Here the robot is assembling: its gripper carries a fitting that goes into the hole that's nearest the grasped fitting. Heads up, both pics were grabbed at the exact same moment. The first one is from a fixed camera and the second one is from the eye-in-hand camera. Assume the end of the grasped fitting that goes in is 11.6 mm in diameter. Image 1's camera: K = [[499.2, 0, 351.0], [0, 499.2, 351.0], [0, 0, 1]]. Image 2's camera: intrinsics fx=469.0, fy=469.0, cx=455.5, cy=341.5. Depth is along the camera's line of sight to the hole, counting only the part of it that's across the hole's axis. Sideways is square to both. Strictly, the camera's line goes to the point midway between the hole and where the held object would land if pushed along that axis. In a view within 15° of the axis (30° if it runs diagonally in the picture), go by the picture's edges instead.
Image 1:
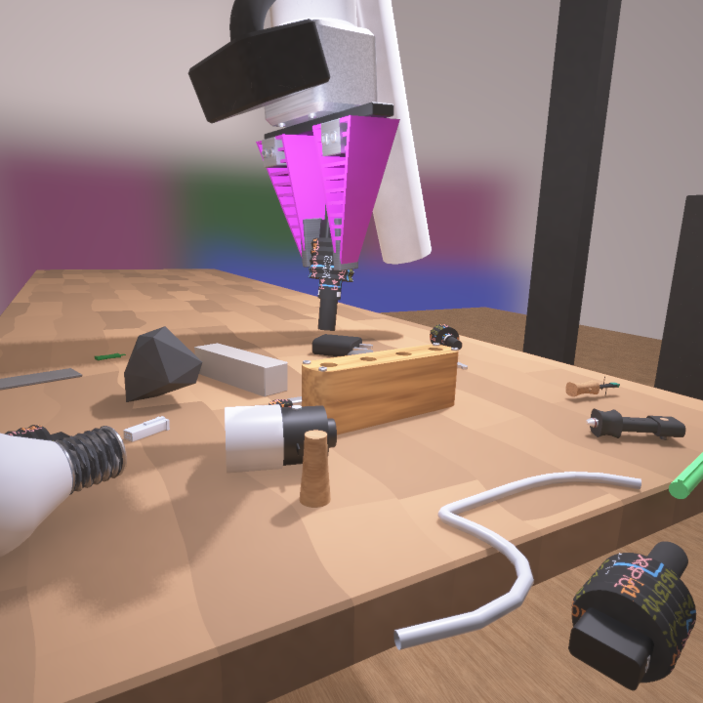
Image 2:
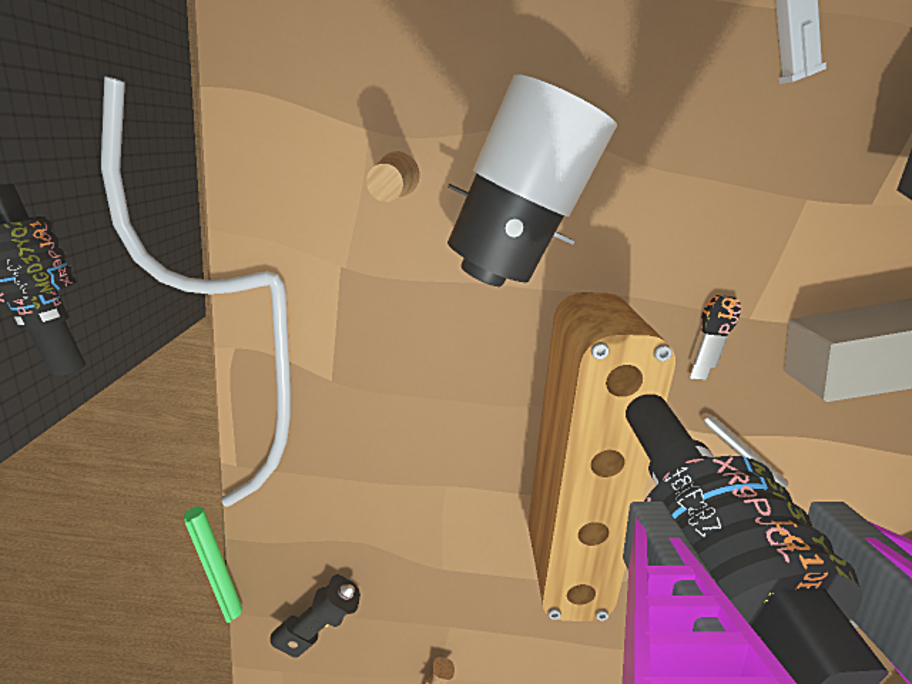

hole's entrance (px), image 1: (328, 364)
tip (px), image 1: (326, 330)
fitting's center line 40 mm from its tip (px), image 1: (331, 268)
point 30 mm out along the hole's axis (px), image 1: (329, 321)
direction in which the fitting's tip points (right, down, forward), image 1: [-0.09, 0.99, 0.09]
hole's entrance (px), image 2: (624, 381)
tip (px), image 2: (644, 409)
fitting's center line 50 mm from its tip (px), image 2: (753, 577)
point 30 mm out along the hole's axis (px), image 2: (660, 433)
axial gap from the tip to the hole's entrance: 24.9 mm
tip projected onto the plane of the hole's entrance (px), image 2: (617, 369)
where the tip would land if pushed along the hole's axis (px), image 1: (325, 366)
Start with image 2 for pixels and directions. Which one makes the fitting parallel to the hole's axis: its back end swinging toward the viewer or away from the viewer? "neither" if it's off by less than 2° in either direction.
toward
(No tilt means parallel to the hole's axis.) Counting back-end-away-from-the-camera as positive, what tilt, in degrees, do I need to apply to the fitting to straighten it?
-8 degrees
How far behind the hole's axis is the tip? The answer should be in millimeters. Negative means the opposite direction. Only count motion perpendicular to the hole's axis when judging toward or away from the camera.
-5.4
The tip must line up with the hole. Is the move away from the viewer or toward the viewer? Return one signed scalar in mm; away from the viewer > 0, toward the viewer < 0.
5.4
